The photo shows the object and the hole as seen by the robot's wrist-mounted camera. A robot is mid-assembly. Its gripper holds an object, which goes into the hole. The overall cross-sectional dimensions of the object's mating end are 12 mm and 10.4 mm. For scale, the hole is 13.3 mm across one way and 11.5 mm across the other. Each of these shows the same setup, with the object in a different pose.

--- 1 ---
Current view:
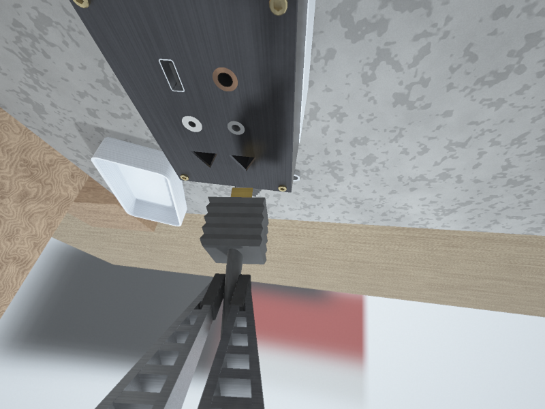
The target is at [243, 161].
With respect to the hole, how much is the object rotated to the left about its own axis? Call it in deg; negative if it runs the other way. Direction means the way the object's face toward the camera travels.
0

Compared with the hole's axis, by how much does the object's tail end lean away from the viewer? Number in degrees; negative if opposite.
-2

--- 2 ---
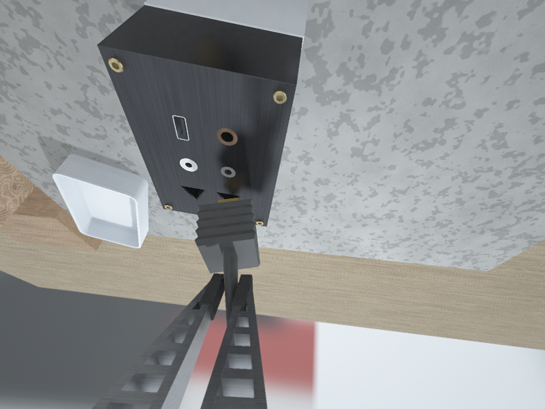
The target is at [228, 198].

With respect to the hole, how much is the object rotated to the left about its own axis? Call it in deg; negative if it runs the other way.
+9

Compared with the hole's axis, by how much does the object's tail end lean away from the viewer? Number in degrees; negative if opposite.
-10

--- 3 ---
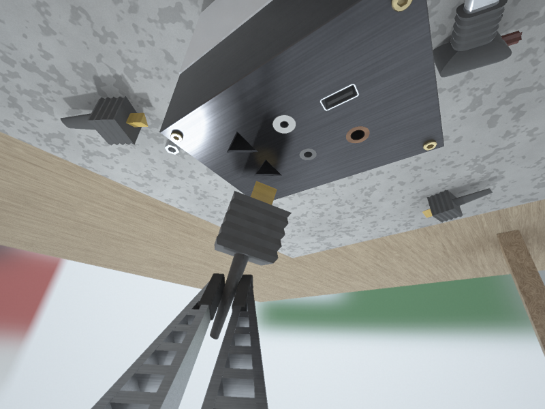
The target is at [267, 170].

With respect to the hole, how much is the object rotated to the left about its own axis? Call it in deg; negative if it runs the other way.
+39

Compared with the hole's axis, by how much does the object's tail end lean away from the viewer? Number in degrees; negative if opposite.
+11

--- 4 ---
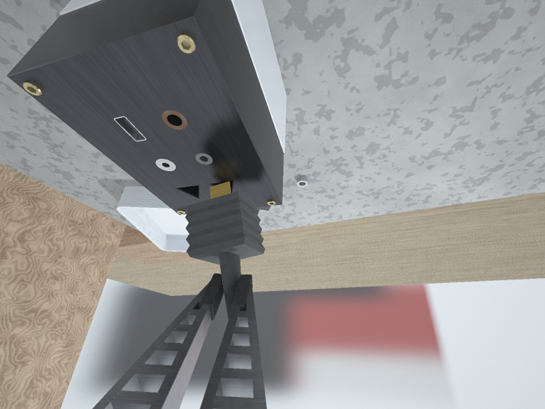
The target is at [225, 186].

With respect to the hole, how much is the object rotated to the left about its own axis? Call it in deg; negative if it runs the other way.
+1

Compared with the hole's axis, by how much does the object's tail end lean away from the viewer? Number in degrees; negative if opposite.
+4

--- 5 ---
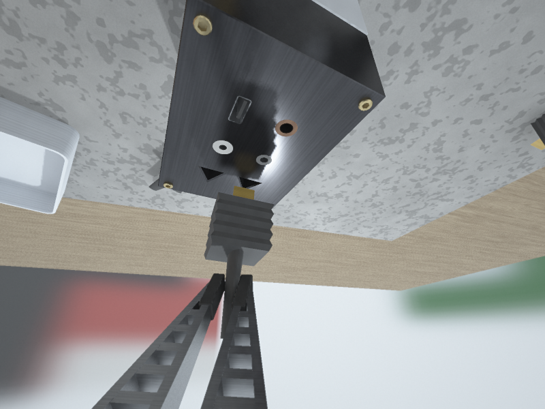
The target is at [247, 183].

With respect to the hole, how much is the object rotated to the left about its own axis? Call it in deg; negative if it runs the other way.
+7

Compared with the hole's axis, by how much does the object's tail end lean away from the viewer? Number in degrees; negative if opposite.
-1

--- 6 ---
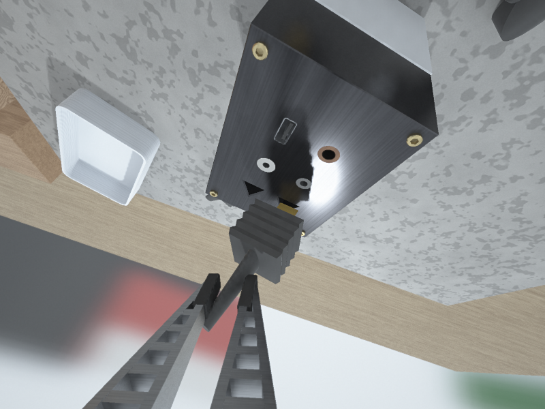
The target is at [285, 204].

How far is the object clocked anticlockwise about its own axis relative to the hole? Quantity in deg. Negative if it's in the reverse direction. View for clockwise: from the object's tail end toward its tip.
+23

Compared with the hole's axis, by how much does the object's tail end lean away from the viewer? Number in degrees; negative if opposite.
-4

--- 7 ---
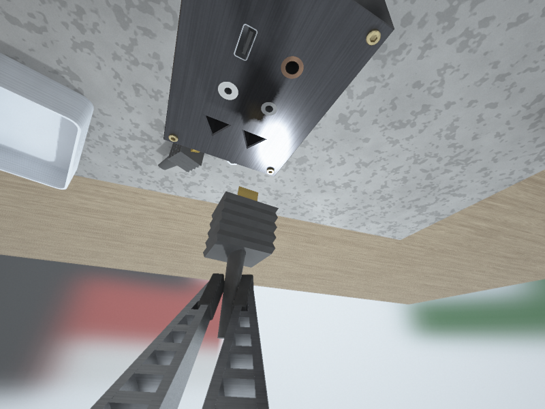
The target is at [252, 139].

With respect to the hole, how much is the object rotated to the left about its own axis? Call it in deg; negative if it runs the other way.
0

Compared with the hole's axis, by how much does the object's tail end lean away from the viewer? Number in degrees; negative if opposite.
-1

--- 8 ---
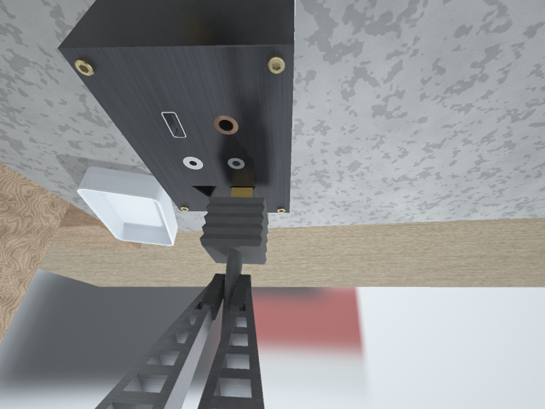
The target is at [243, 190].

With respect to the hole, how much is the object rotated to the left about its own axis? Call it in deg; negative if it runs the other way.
0

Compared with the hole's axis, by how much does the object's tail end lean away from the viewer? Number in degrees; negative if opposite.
0
